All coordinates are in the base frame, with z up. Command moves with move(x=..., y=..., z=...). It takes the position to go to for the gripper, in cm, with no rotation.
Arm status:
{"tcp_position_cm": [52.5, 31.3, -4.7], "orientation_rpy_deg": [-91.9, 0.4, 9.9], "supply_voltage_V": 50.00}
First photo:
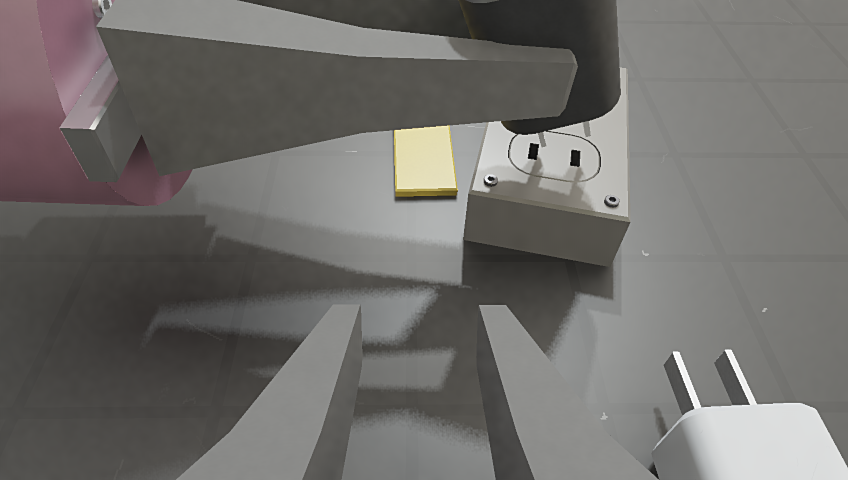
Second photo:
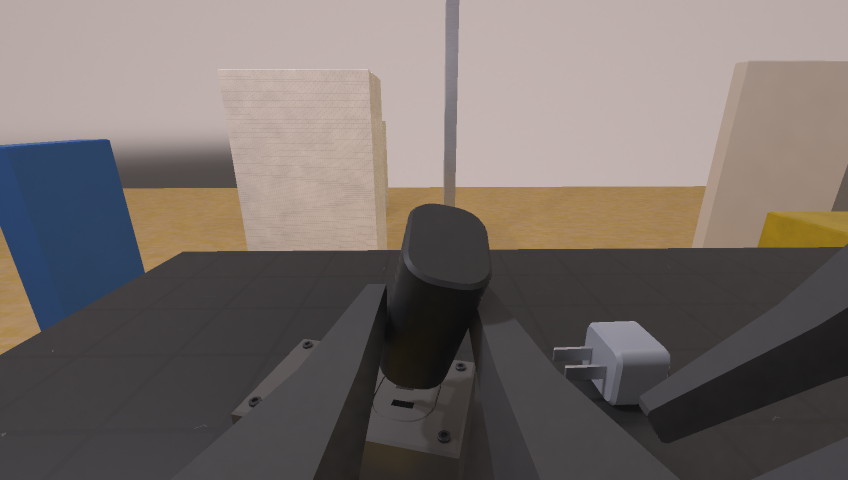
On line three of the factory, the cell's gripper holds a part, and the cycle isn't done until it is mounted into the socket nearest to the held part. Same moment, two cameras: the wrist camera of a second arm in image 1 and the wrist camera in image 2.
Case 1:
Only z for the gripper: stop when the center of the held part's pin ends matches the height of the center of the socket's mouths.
move(x=52.5, y=31.3, z=-5.4)
